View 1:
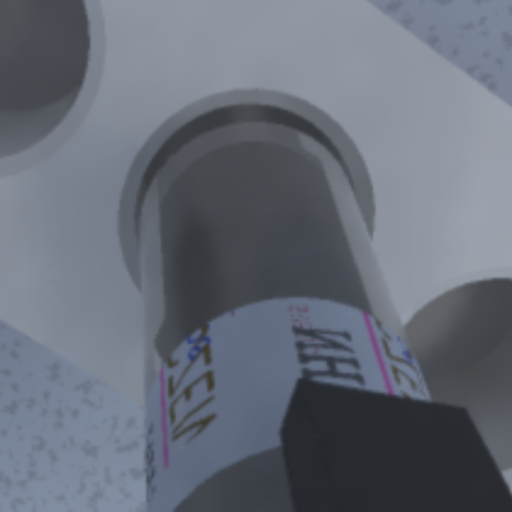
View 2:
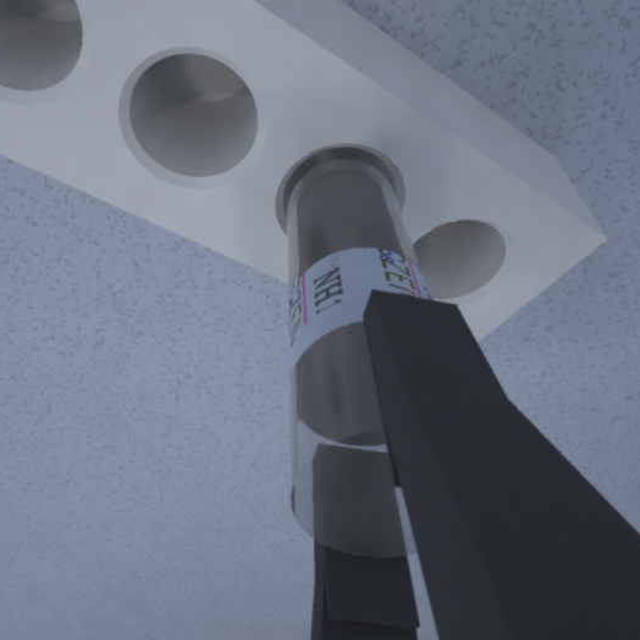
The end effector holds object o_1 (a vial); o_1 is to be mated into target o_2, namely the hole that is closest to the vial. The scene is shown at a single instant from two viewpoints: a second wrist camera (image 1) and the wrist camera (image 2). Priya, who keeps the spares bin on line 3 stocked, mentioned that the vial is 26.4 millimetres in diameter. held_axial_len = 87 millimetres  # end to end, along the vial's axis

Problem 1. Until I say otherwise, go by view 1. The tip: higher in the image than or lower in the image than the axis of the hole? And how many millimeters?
0.4 mm higher
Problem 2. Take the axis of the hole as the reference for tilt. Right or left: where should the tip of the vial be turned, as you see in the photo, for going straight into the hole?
right
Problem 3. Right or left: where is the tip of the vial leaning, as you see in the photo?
left
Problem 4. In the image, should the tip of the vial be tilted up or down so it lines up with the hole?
down
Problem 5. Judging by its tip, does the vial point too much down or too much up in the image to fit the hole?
up
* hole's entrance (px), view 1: (245, 223)
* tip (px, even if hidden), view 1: (246, 225)
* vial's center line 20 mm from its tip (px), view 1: (261, 303)
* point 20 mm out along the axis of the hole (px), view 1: (254, 268)
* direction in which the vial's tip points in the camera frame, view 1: [0.00, -0.63, 0.77]
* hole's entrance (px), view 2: (340, 204)
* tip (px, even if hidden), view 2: (341, 211)
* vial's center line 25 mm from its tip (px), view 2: (350, 262)
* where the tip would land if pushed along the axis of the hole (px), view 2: (340, 205)
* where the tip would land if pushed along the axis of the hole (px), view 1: (245, 220)
